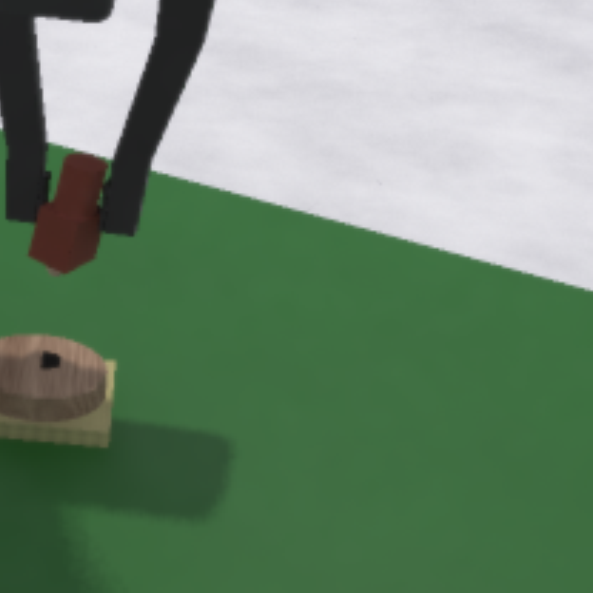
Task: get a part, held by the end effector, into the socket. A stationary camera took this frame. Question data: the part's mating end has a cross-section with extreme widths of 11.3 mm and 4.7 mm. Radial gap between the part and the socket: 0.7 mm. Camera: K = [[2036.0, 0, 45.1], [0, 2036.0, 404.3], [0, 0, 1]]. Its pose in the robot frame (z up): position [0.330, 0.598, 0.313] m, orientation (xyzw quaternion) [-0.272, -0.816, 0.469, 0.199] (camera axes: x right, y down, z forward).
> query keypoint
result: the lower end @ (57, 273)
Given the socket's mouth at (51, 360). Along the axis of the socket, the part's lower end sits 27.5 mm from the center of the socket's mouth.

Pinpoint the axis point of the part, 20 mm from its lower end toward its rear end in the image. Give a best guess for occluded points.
(71, 217)
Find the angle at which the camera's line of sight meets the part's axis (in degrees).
65
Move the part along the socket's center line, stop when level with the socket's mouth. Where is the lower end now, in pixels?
(51, 351)
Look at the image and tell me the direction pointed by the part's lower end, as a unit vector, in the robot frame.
[0.11, -0.11, -0.99]
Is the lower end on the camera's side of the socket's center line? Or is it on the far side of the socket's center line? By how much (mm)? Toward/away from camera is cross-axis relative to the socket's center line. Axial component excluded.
6 mm to the far side
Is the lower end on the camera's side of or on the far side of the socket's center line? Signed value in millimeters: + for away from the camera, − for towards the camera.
6
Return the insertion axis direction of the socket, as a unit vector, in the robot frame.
[0.00, 0.00, -1.00]
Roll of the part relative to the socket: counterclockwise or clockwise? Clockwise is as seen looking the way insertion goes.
clockwise
